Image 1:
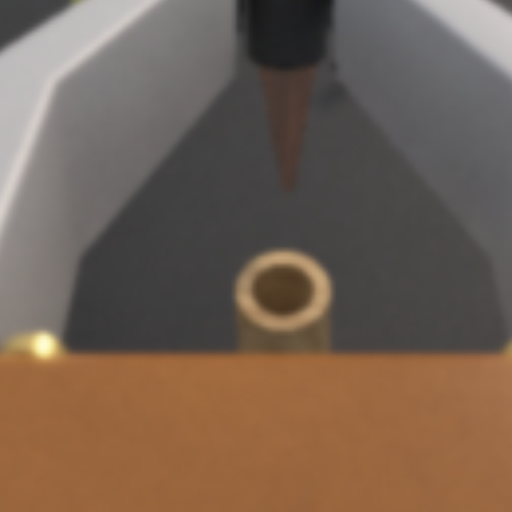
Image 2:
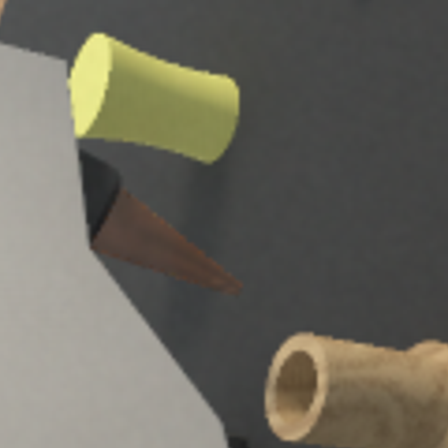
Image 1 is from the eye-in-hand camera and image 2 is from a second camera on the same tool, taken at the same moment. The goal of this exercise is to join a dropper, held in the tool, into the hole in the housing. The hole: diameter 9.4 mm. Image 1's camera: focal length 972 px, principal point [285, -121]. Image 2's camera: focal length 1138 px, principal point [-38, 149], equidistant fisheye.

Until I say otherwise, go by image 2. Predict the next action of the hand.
Tilt the dropper's rear end 17 deg down in the image and 13 deg towards the camera, pivoting on its leading end. Move the dropper 11 mm down in the image and 7 mm towards the camera. Then guide it straight in.
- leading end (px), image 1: [288, 189]
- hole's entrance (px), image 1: [283, 289]
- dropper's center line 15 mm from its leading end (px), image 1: [287, 93]
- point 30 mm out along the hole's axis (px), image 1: [282, 125]
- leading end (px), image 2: [238, 290]
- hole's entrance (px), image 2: [295, 387]
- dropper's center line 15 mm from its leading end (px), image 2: [137, 235]
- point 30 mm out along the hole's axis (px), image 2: [76, 350]
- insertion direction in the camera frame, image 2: [0.94, 0.22, 0.26]
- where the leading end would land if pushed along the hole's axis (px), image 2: [283, 299]
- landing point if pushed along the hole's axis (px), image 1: [288, 223]
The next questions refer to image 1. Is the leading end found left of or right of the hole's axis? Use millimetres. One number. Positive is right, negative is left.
1
